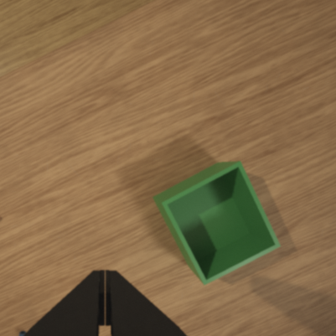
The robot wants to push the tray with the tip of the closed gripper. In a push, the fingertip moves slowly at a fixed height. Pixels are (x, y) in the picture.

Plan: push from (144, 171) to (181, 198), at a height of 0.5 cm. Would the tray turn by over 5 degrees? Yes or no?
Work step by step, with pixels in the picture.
In the picture, it goes mostly right.
The center of mass is at (209, 218). Projected to the push's height, it's at (204, 216).
The push's line passes through the center of mass.
Pushing right, through the center of mass, slides it with almost no turn.
Answer: No
